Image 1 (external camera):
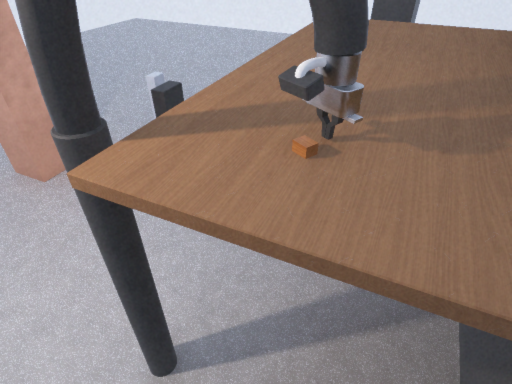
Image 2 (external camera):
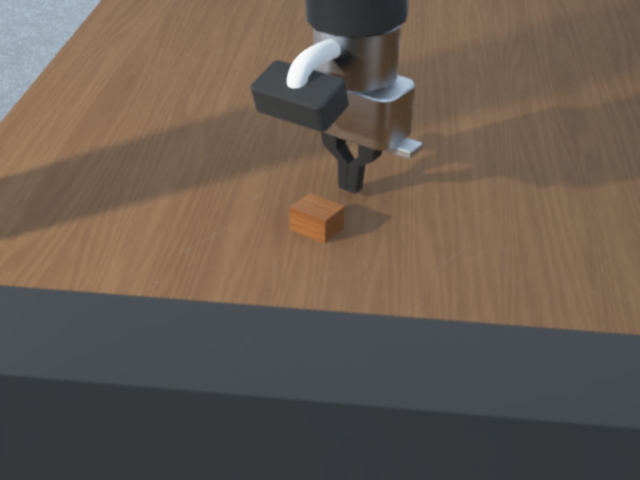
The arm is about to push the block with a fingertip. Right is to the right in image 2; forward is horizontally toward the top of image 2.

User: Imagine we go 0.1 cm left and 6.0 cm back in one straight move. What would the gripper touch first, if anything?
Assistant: The block
